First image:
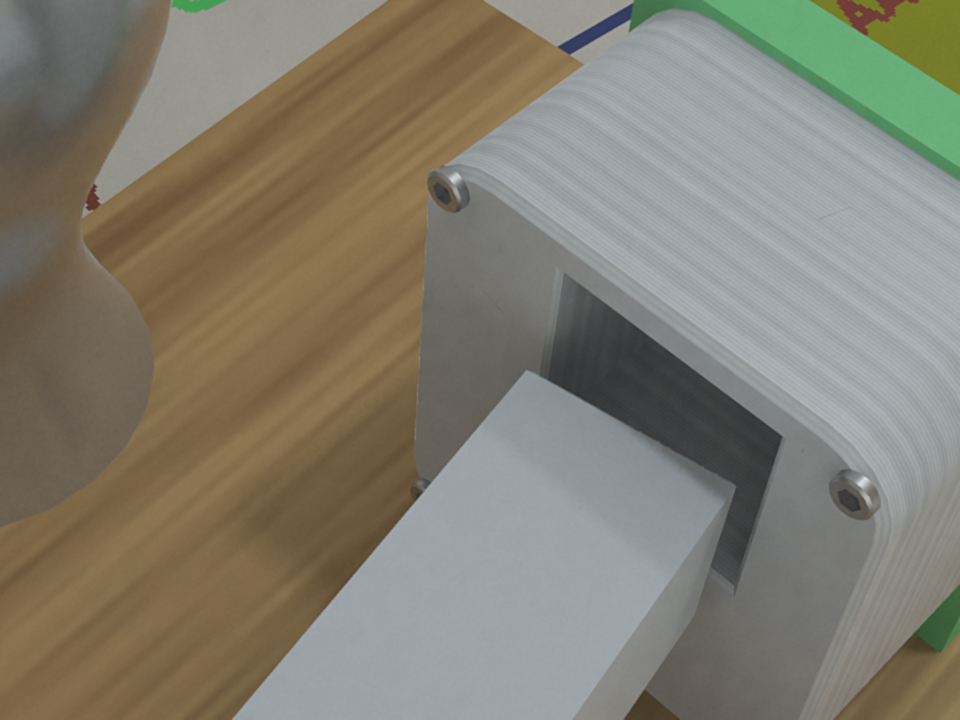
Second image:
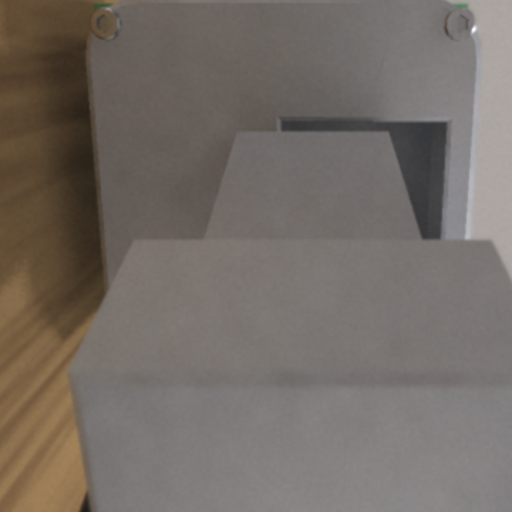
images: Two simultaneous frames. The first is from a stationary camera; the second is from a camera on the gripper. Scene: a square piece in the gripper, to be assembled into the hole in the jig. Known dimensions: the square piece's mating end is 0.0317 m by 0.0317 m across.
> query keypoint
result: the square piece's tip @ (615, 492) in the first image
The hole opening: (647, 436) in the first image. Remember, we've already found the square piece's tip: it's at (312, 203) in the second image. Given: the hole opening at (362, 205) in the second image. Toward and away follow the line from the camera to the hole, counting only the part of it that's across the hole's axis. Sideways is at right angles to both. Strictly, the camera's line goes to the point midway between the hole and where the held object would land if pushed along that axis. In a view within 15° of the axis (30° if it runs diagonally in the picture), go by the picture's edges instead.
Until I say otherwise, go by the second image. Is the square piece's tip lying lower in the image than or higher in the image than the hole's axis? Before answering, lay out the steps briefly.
Tip at (312, 203), hole at (362, 205)
Gap along the axis ≈ 3.5 mm
Pushed straight in, it lands at (313, 201)
Its miss has a component of 4.1 px up in the image
Scale that way ≈ 4.53 px/mm
Offset = 4.1 / 4.53 = 0.9 mm
Answer: Higher

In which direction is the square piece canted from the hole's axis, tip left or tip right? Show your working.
Tip at (312, 203)
50 mm back along its center line: (312, 299)
If it were straight, that would be at (300, 246)
The difference has a component of 11.6 px right
At about 6.0 px/mm, that's 11.6 / 6.0 = 1.9 mm
Its back end leans asin(1.9 / 50) = 2° that way, so its tip points left
Answer: Left

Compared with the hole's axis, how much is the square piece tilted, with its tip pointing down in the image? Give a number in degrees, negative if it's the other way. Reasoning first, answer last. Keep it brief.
Tip at (312, 203)
50 mm back along its center line: (312, 299)
If it were straight, that would be at (300, 246)
The difference has a component of 54.2 px down in the image
At about 5.92 px/mm, that's 54.2 / 5.92 = 9.2 mm
Its back end leans asin(9.2 / 50) = 11° that way, so its tip points up in the image
Answer: -11

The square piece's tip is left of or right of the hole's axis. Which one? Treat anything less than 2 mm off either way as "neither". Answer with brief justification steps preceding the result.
Tip at (312, 203), hole at (362, 205)
Gap along the axis ≈ 3.5 mm
Pushed straight in, it lands at (313, 201)
Its miss has a component of 48.7 px left
Scale that way ≈ 4.47 px/mm
Offset = 48.7 / 4.47 = 10.9 mm
Answer: Left
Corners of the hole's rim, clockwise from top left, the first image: (559, 273), (779, 438), (730, 589), (536, 434)
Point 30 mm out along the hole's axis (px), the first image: (492, 572)
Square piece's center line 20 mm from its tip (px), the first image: (539, 594)
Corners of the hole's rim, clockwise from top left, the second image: (280, 120), (447, 121), (438, 285), (282, 283)
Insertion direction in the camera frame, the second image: [0.04, -0.34, 0.94]
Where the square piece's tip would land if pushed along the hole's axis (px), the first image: (632, 478)

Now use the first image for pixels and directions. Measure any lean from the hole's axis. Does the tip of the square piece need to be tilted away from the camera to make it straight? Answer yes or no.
no

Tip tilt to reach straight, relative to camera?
6° toward the camera.
